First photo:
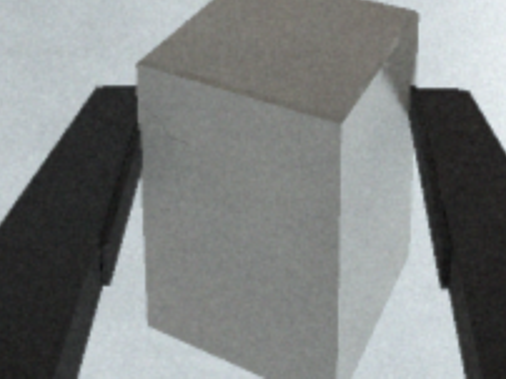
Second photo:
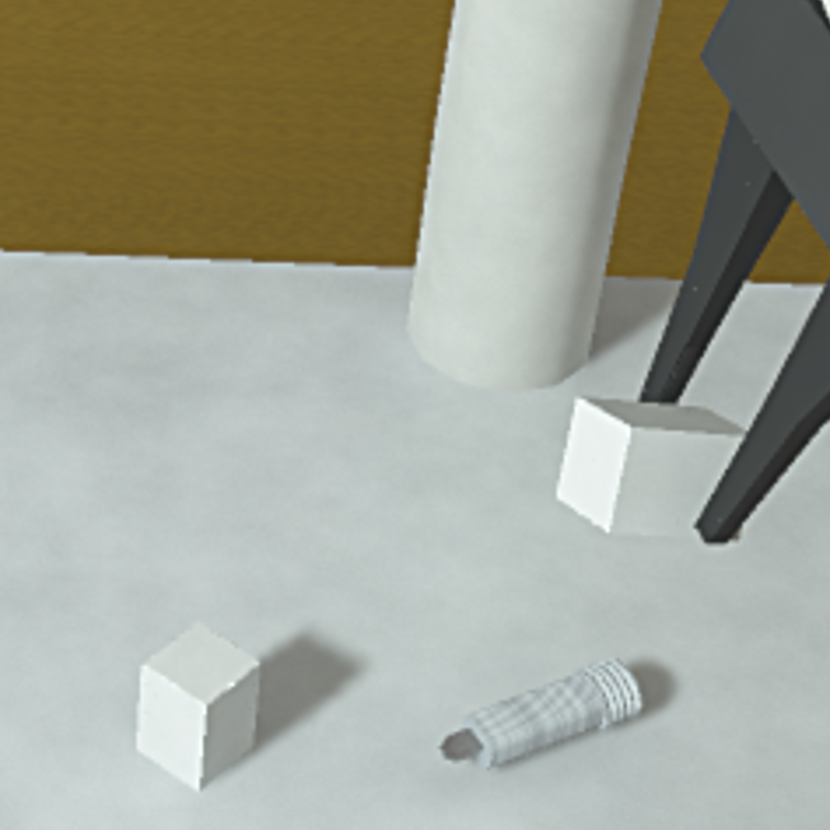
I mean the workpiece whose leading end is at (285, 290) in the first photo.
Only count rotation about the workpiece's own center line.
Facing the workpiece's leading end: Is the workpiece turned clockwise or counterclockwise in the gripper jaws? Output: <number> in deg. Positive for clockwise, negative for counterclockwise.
-25
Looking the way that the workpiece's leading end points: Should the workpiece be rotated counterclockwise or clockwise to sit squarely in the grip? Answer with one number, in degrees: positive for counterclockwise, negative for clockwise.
+25
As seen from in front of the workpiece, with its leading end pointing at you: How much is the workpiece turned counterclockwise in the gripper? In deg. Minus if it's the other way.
+25
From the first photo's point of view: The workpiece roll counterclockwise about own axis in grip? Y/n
no
